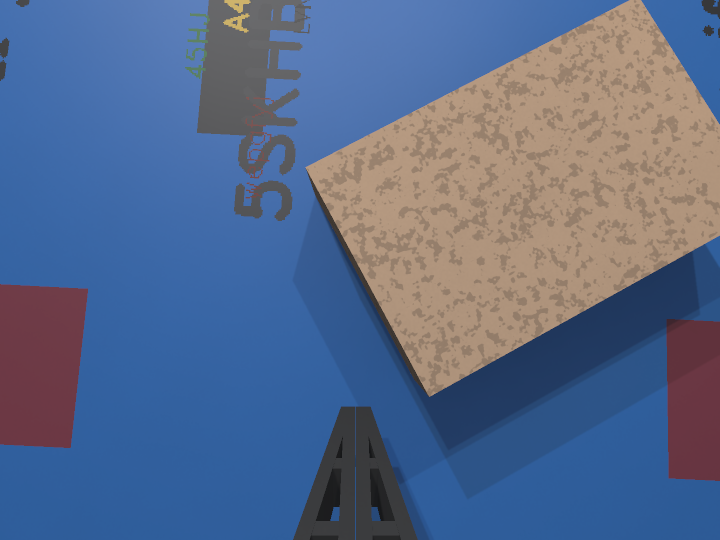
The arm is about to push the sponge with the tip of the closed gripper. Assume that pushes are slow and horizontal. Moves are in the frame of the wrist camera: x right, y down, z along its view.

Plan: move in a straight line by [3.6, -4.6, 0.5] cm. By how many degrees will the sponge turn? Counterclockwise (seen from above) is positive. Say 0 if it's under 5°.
0
